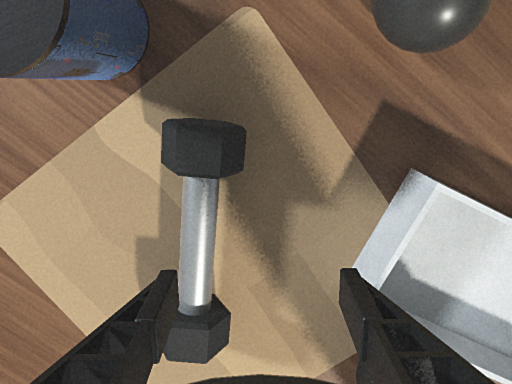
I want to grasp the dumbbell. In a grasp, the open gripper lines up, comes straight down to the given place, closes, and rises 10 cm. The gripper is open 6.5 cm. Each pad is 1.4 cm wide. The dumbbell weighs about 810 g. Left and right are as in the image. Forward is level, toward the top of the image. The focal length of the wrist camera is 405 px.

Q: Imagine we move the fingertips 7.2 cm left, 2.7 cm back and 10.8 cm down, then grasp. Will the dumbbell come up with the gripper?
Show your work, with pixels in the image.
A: Open fingertips: [104, 246] and [200, 245]
Their height above the table: 2.6 cm
Way in: a finger hits the dumbbell at [199, 240].
Answer: No.

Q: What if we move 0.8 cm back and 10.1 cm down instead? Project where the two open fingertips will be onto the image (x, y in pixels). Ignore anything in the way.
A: [208, 223] and [308, 222]

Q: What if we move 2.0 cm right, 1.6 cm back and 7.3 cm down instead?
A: [237, 252] and [347, 250]

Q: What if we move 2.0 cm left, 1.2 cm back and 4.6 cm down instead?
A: [158, 265] and [282, 264]

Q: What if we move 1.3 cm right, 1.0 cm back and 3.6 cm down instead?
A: [218, 270] and [349, 268]

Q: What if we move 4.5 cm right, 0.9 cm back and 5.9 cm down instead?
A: [280, 250] and [398, 249]

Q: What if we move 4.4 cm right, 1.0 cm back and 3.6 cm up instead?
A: [293, 371] and [493, 369]

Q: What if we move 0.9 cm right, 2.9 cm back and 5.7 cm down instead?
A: [216, 284] and [332, 283]

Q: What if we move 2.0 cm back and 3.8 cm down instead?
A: [194, 285] and [322, 284]
